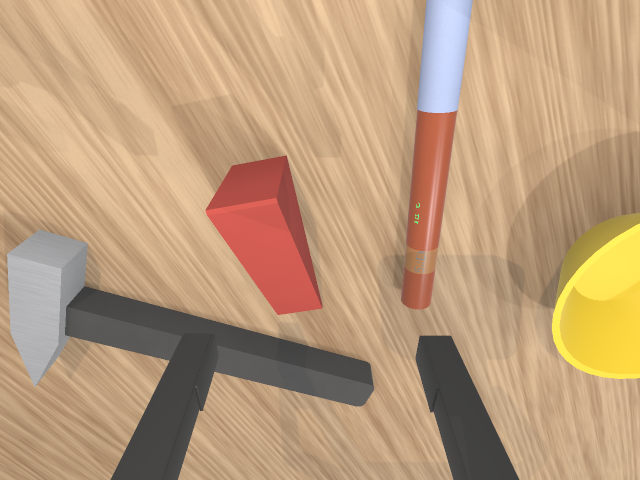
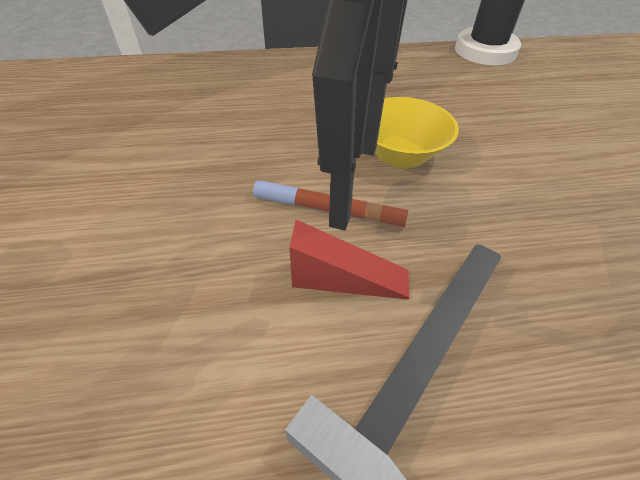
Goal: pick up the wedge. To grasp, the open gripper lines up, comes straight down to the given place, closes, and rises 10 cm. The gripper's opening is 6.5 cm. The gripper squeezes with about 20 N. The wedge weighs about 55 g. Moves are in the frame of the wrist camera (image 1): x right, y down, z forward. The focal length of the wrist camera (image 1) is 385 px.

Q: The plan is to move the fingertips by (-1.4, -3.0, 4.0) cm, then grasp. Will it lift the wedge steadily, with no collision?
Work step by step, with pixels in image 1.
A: Open fingertips: (208, 249) and (360, 250)
Their height above the table: 3.2 cm
Way in: clear.
The fingers overlap it by 0.6 cm from their tips.
Width at the pads: 2.6 cm
Once gripped, the pads press on it about 10° from head-on.
Weight: about 55 g
Center of mass: (272, 236), 0.4 cm horizontally from the middle of where it's gripped
The pads can hold that.
Answer: Yes

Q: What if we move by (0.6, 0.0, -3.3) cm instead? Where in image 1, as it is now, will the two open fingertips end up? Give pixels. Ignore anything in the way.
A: (204, 384) and (478, 386)

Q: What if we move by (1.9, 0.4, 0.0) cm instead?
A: (274, 359) and (474, 360)

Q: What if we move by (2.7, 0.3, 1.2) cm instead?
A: (301, 343) and (483, 345)

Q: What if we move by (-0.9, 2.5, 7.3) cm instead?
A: (238, 354) and (364, 355)

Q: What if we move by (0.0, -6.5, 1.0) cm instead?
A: (224, 151) and (410, 153)

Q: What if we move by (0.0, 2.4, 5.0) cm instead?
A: (246, 368) and (389, 369)
